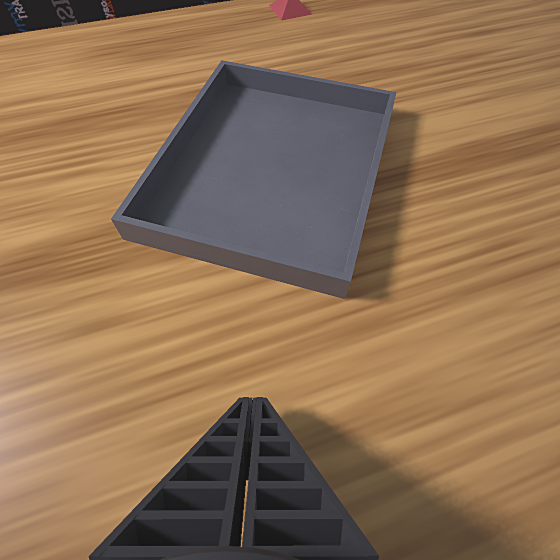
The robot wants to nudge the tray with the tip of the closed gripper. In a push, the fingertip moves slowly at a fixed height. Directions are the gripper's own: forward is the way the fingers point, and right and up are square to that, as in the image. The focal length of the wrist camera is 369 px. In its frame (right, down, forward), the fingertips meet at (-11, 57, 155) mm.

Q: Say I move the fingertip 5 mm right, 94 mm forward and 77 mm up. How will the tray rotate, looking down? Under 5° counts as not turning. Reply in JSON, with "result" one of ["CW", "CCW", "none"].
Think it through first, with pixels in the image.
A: The push goes from (253, 414) to (269, 198).
In the image, it goes mostly up.
The center of mass is at (272, 164). Projected to the push's height, it's at (272, 159).
The push's line passes through the center of mass.
Pushing up, through the center of mass, slides it with almost no turn.
Answer: {"result": "none"}
